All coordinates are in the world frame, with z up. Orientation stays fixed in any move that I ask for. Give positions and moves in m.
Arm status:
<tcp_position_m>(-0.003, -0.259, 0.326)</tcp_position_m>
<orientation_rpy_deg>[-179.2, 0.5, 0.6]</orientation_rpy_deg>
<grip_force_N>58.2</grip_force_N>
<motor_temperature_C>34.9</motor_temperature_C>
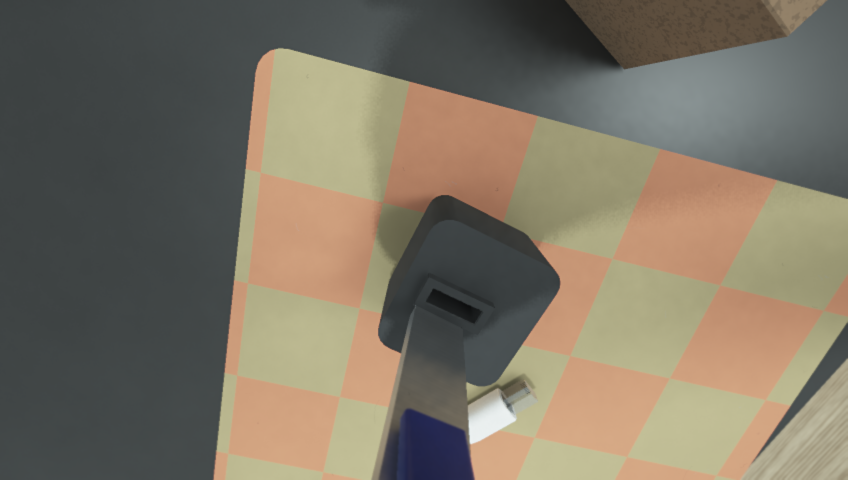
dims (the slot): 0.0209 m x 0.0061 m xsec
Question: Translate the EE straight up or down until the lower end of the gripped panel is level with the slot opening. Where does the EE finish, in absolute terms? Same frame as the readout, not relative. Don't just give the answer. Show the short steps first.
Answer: Now at (-0.003, -0.259, 0.326)
Move by (0.000, 0.000, -0.002)
x: -0.003 + 0.000 = -0.003
y: -0.259 + 0.000 = -0.259
z: 0.326 - 0.002 = 0.324
Answer: (-0.003, -0.259, 0.324)
